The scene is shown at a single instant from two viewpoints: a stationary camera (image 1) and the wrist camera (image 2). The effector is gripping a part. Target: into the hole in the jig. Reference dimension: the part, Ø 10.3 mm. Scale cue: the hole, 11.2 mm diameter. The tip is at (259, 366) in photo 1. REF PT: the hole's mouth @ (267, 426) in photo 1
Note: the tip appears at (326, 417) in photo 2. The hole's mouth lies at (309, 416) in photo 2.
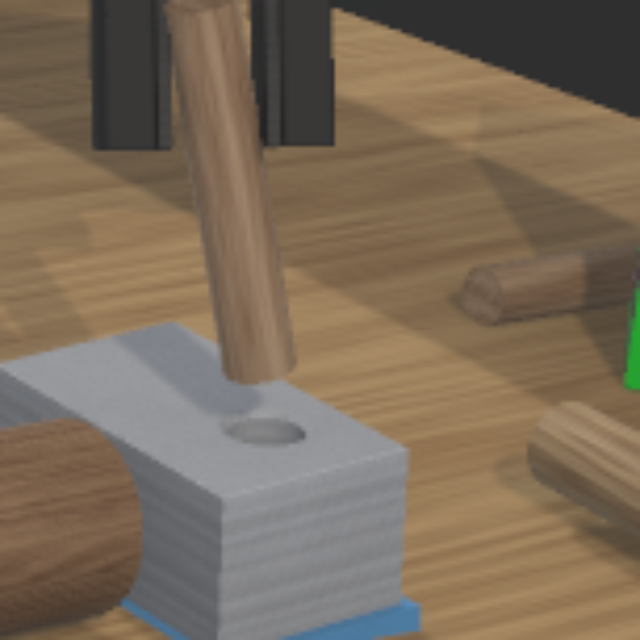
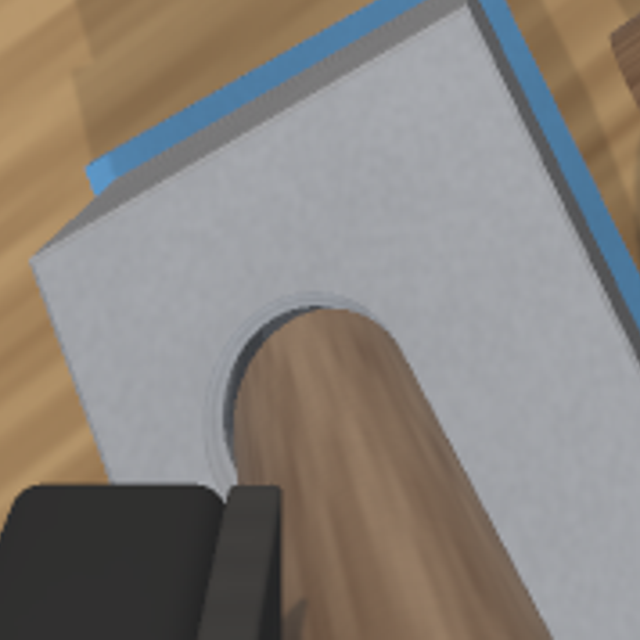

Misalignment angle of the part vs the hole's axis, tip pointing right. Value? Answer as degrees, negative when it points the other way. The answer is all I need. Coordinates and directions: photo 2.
-10
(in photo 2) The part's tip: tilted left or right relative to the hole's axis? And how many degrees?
left, 10°
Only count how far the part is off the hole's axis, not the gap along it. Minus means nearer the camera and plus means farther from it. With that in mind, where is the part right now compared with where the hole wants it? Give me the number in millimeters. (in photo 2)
-3.6 mm
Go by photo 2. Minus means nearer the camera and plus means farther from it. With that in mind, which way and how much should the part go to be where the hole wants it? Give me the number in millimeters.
+3.6 mm
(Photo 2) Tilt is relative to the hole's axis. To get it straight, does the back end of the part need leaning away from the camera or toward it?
Away from the camera
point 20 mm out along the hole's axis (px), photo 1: (272, 293)
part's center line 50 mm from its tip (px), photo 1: (206, 37)
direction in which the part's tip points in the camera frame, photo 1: [0.17, 0.91, 0.39]
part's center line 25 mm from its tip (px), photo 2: (384, 614)
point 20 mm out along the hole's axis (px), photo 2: (266, 570)
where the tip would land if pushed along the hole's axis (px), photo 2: (342, 354)
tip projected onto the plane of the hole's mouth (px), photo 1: (257, 436)
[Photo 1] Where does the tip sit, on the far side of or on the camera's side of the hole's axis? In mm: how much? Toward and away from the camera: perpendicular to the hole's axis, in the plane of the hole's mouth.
camera's side, 3.5 mm
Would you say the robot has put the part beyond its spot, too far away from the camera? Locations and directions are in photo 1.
No
